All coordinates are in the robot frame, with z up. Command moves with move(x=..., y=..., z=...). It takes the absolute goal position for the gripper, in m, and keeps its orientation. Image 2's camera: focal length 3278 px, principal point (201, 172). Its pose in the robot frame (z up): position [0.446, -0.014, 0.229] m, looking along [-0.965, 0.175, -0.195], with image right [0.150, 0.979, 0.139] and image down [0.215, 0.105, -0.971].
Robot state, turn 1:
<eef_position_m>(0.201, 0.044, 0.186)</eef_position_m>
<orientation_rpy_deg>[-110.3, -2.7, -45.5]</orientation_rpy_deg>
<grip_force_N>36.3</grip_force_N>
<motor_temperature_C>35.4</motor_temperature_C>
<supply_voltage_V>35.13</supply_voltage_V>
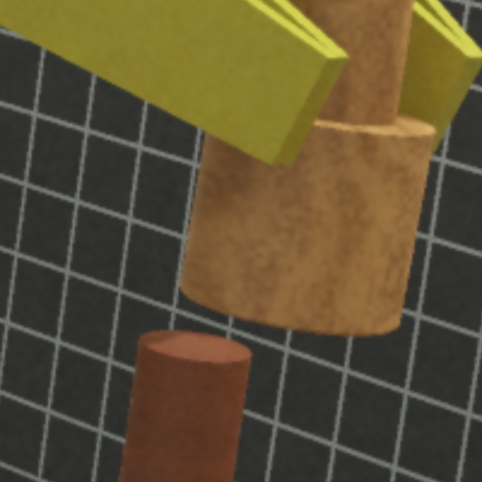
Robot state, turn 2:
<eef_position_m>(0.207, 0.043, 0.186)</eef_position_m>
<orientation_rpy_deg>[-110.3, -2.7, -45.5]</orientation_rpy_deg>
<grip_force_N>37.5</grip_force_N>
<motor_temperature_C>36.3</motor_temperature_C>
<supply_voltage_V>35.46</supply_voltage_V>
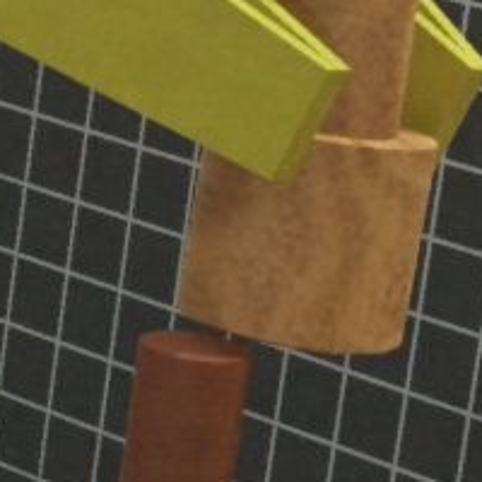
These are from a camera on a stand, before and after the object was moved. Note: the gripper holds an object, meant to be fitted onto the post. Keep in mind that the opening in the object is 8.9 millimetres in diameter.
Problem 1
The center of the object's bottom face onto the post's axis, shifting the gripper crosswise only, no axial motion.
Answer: move(x=0.214, y=0.035, z=0.186)
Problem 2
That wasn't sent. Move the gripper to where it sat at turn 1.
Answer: move(x=0.201, y=0.044, z=0.186)
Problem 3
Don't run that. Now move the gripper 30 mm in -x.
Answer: move(x=0.177, y=0.043, z=0.186)
